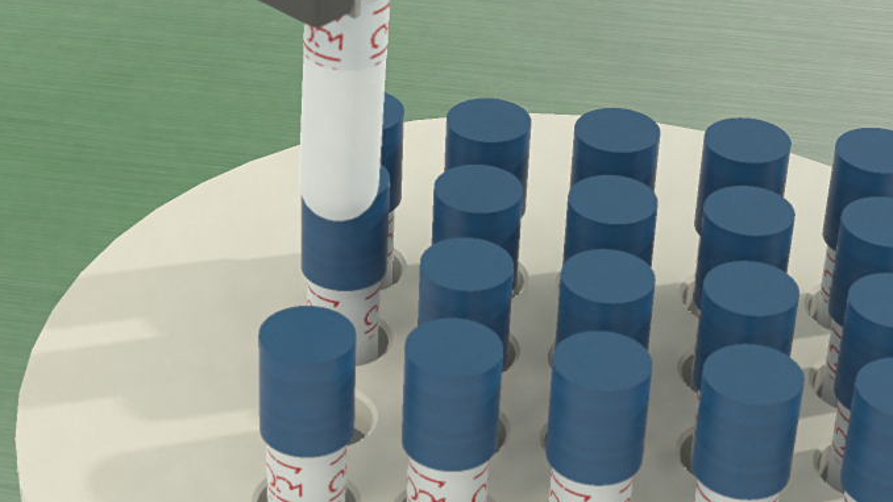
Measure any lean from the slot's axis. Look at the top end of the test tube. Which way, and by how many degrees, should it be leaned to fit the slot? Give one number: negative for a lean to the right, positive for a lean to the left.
+1.8°

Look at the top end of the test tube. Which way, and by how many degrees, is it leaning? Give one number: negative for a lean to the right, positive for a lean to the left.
-1.8°

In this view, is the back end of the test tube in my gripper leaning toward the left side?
No

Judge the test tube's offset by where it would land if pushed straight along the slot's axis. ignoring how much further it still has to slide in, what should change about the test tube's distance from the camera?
make it farther

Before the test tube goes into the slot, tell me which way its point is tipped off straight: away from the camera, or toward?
Toward

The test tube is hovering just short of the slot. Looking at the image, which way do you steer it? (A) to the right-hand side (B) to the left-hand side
B

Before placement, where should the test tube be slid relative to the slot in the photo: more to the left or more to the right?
It should be slid more to the left.
